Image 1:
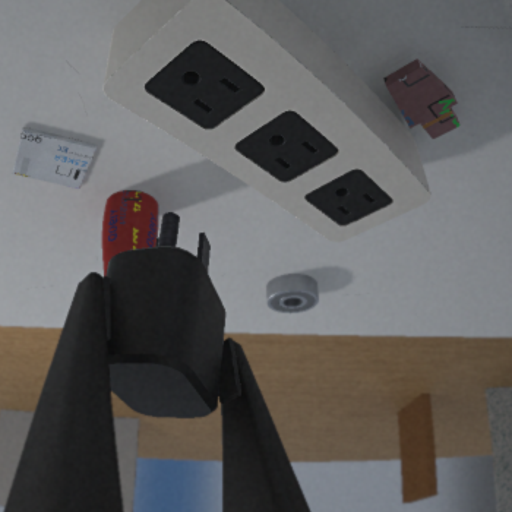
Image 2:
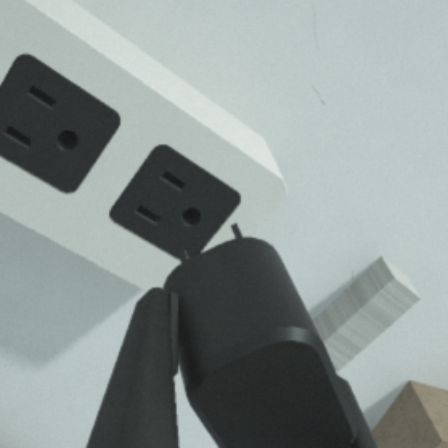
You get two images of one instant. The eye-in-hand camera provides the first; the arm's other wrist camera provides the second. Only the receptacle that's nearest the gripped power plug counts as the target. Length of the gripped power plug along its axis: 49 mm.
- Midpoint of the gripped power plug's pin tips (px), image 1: (178, 229)
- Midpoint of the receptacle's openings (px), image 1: (204, 88)
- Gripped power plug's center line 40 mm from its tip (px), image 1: (159, 361)
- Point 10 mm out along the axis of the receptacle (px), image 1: (205, 109)
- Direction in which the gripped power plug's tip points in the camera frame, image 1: [0.15, -0.86, 0.48]
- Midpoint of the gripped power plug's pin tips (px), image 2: (220, 263)
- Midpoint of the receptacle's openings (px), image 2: (175, 207)
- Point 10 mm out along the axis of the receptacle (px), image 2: (178, 223)
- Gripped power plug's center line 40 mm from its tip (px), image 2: (266, 385)
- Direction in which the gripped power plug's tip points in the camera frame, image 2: [-0.19, -0.63, 0.75]
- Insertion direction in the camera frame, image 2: [-0.11, -0.59, 0.80]
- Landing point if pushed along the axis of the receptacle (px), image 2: (197, 174)
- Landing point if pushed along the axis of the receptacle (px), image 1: (181, 108)
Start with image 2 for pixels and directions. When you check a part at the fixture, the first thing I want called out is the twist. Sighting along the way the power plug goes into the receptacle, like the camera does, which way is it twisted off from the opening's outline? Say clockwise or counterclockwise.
clockwise
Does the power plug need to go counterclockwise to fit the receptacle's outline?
Yes
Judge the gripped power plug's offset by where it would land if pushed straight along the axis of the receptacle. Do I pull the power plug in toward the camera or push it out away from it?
Push it out away from the camera, 9 mm.
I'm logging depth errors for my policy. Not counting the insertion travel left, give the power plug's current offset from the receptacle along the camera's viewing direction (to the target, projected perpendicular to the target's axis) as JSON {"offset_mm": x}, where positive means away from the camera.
{"offset_mm": -9}
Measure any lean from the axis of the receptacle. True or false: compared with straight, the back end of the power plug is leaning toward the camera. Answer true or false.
false
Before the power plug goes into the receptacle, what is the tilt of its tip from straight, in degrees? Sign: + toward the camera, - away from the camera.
+4.0°
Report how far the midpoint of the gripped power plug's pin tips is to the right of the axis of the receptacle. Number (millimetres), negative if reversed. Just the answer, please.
8
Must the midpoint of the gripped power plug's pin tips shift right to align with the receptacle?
No
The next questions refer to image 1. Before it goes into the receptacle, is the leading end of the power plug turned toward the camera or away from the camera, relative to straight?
away
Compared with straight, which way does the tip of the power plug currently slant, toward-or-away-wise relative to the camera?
Away from the camera
